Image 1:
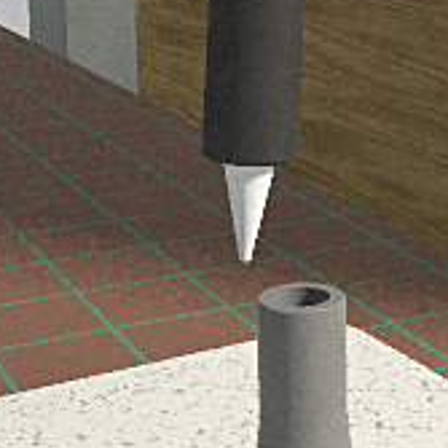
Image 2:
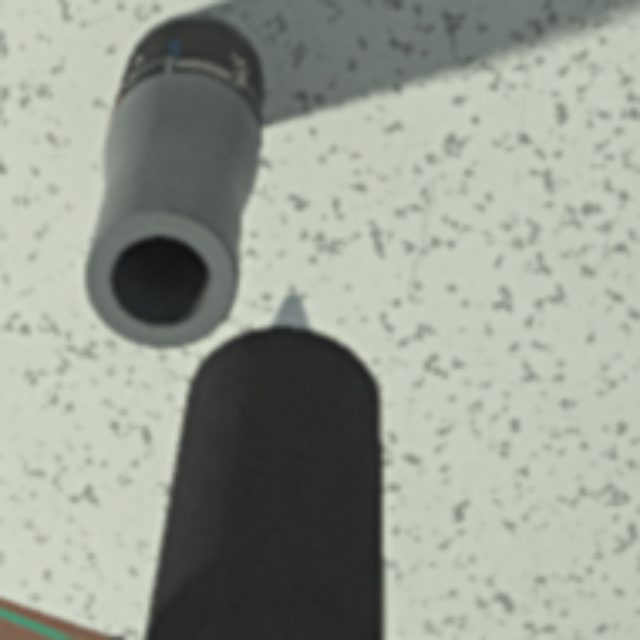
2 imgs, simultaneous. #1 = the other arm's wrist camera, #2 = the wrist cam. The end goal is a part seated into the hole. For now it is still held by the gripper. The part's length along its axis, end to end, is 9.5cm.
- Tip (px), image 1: (244, 259)
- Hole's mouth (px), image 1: (300, 296)
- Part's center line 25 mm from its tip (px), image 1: (250, 148)
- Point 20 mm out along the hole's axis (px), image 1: (299, 205)
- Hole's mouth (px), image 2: (160, 281)
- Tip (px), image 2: (292, 302)
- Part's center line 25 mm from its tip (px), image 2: (283, 414)
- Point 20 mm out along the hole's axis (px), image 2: (148, 355)
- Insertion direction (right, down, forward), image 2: [0.03, -0.33, 0.95]
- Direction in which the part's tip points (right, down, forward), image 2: [0.07, -0.38, 0.92]
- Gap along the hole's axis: 5.2 mm
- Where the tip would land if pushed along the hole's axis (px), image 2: (292, 284)
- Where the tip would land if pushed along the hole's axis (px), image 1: (245, 282)

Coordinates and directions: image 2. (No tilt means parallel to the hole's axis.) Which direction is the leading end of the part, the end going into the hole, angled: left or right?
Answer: right

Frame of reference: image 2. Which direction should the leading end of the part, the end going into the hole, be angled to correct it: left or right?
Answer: left

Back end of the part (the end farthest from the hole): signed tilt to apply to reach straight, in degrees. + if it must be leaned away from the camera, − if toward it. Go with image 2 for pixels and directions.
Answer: -4°

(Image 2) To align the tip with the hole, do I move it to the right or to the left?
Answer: Left

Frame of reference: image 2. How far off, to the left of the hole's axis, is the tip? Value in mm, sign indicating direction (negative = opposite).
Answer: -16.1

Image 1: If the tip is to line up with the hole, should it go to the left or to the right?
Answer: Right

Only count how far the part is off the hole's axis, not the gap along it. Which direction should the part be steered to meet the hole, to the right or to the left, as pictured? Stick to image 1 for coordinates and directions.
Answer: It should be steered to the right.
